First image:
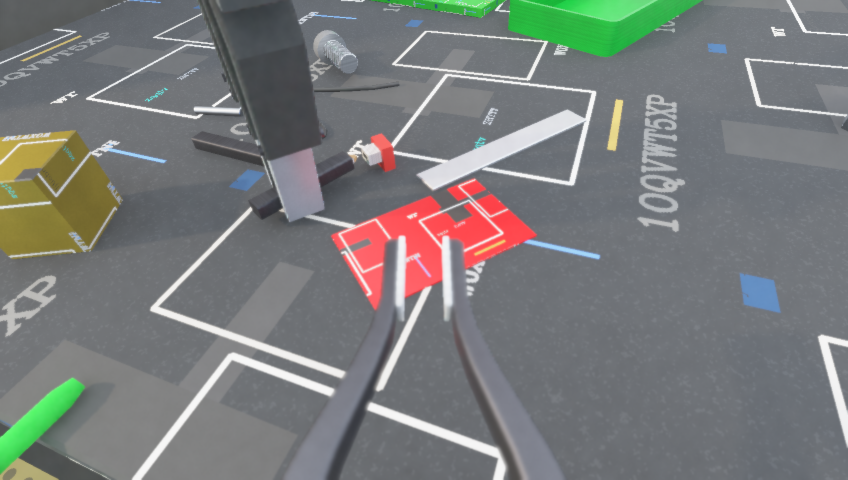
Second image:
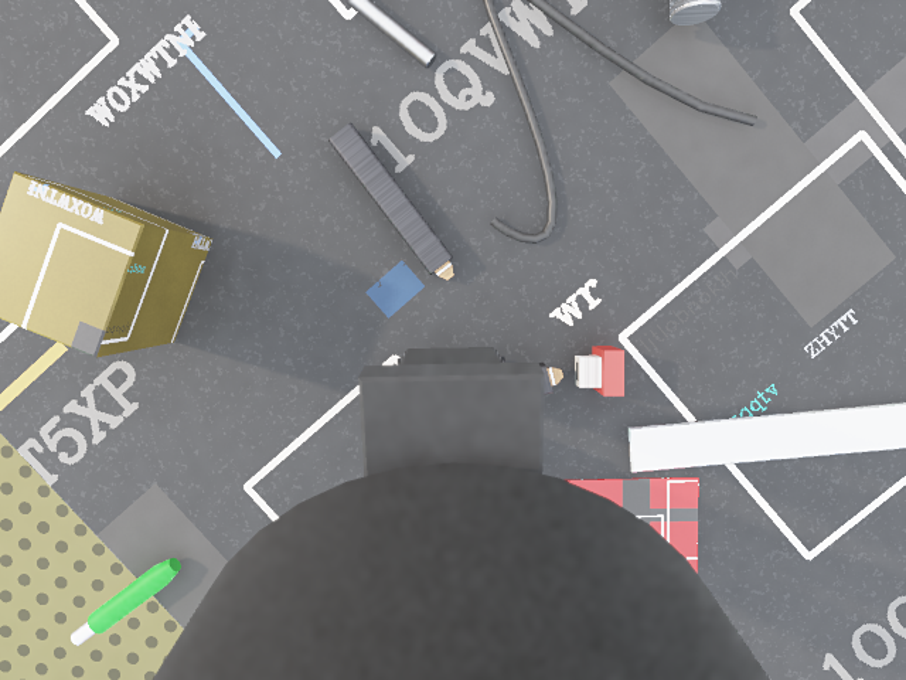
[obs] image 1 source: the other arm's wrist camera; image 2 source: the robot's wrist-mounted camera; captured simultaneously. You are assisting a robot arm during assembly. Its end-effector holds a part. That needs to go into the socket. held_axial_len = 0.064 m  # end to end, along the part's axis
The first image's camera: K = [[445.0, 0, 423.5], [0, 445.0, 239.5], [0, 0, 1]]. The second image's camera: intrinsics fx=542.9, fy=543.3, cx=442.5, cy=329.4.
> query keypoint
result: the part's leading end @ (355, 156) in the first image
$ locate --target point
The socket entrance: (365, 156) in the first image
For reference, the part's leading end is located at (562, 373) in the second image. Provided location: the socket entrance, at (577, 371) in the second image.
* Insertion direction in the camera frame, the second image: [1.00, -0.02, -0.01]
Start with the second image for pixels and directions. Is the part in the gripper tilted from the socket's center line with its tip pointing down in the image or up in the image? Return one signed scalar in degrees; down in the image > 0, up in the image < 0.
-14
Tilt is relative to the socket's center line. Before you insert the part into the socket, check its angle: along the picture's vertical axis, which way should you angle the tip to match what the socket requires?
Down
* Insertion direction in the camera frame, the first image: [0.87, -0.37, 0.31]
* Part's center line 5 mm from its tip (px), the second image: (548, 376)
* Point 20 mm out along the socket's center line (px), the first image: (332, 167)
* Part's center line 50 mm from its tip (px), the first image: (278, 197)
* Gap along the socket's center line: 0.58 cm
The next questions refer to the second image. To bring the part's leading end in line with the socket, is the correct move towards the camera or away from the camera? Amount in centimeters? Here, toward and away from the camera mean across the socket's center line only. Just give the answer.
Away, 0.24 cm
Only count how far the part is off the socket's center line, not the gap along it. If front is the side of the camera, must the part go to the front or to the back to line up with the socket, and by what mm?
To the back, 2.4 mm.
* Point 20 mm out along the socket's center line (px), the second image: (520, 372)
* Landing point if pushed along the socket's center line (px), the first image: (364, 153)
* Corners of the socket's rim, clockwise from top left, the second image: (576, 361), (578, 362), (578, 381), (576, 379)
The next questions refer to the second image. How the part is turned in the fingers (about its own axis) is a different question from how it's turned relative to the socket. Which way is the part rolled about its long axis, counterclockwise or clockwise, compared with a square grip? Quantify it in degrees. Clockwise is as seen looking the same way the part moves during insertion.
Counterclockwise, 10°
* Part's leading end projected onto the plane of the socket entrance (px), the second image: (578, 372)
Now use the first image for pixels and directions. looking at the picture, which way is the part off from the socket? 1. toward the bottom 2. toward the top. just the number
2
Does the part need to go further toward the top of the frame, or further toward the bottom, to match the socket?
Further toward the bottom
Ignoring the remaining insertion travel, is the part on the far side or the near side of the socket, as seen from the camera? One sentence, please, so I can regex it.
It is on the near side.
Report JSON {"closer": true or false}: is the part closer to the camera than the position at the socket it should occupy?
{"closer": true}
